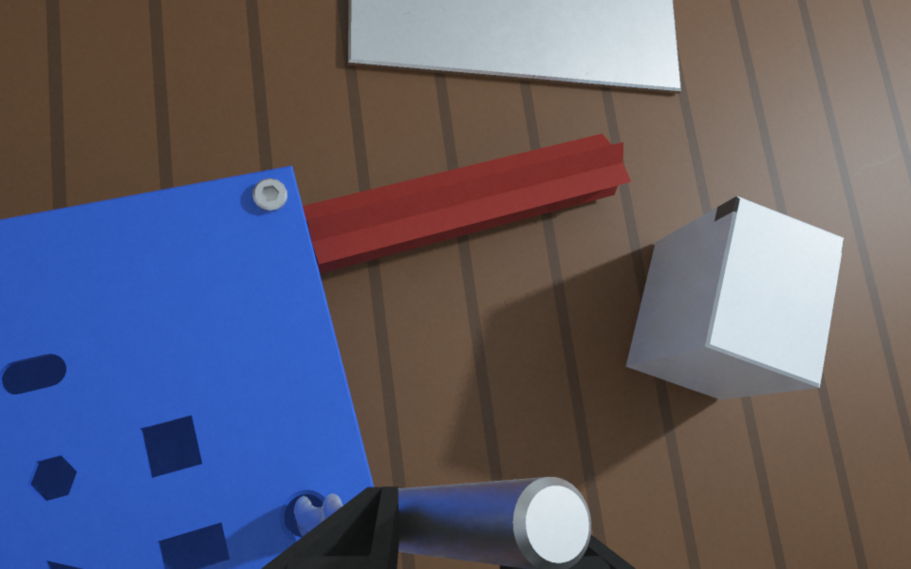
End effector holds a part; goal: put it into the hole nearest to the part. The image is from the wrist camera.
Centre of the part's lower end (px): (305, 517)
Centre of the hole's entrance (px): (305, 516)
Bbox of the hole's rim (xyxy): [284, 494, 326, 538]
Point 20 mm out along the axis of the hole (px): (308, 527)
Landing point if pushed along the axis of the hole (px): (305, 516)
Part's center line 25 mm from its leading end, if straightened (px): (309, 531)
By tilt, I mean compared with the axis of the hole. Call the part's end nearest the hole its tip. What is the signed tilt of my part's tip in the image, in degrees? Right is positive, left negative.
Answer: -12°
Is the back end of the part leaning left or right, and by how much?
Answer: Right, 12°
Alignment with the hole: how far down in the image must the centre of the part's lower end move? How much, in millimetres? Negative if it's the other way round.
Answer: 0.0
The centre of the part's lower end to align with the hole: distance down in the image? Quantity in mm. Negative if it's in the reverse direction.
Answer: 0.0
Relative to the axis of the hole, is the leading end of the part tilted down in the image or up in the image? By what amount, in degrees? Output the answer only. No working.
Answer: 4° down
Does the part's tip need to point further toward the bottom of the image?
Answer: No
